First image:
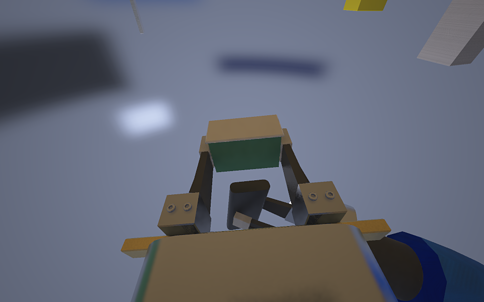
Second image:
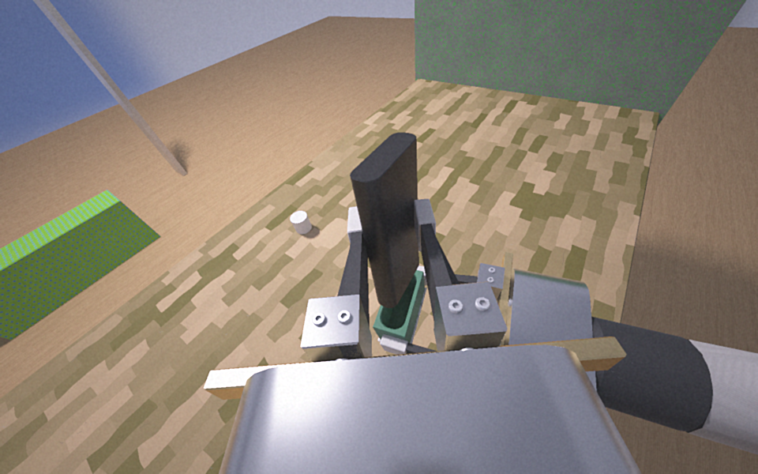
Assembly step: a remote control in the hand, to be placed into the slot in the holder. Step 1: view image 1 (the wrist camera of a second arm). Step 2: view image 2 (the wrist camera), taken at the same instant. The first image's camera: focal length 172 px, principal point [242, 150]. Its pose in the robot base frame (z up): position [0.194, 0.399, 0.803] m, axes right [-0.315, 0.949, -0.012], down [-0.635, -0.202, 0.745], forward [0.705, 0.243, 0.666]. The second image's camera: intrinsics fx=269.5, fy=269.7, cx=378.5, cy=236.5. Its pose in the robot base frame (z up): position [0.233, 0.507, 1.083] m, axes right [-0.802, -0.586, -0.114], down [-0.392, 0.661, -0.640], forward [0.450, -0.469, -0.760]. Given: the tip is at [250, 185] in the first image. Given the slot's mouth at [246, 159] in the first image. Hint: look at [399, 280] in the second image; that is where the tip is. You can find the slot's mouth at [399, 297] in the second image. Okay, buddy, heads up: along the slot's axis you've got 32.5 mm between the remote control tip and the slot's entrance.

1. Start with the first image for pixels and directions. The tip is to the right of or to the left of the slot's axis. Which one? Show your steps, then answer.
Tip at [250, 185], slot at [246, 159]
Gap along the axis ≈ 32.5 mm
Pushed straight in, it lands at [248, 162]
Its miss has a component of 1.4 px right
Scale that way ≈ 1.19 px/mm
Offset = 1.4 / 1.19 = 1.2 mm
So: Right
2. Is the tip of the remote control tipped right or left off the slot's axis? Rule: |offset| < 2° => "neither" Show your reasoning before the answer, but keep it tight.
Tip at [250, 185]
50 mm back along its center line: [244, 210]
If it were straight, that would be at [252, 211]
The difference has a component of 7.8 px left
At about 0.86 px/mm, that's 7.8 / 0.86 = 9.1 mm
Its tail end leans asin(9.1 / 50) = 10° that way, so its tip points right
So: Right
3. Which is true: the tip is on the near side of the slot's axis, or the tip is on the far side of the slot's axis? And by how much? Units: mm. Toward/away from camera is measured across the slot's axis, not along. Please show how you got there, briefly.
The first image: tip at [250, 185], slot at [246, 159]
The second image: tip at [399, 280], slot at [399, 297]
Let g be the gap along the axis, d the offset away from the first image's camera, and s the offset to the right in the first image
s ≈ 1.2 mm
In the first image it looks 25.5 mm out along the axis: 0.7 g - 0.72 d = 25.5
In the second image it looks 9.8 mm out along the axis: 0.39 g + 0.48 d - 0.79 s = 9.8
Solving: g = 32.4 mm, d = -3.9 mm
So: Near side, 3.9 mm
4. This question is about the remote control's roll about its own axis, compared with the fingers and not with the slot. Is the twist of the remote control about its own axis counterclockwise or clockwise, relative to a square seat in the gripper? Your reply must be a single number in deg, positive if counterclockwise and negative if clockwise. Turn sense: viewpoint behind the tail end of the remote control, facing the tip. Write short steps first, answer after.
Across its tip, its midline runs from [230, 188] to [269, 183]
Square in the fingers, that would run from [231, 178] to [270, 193]
So it's rolled about 32° clockwise
So: -32
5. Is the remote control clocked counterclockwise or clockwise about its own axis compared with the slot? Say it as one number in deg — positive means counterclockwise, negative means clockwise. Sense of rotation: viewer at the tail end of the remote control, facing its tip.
-9
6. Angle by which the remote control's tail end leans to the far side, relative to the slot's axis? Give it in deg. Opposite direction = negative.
1
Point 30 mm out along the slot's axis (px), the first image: [248, 181]
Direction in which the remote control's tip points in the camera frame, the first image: [0.10, -0.72, -0.69]
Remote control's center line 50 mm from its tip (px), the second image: [392, 219]
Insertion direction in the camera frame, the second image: [0.16, 0.57, 0.81]
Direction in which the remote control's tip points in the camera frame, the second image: [0.12, 0.71, 0.70]
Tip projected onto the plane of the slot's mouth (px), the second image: [404, 300]
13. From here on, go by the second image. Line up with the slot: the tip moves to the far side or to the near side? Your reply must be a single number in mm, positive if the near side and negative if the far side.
-3.0
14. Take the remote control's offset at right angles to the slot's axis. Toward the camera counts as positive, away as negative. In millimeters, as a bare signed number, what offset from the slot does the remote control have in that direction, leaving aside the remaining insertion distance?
3.0
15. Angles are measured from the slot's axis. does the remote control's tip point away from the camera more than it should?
no
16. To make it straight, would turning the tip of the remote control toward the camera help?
No
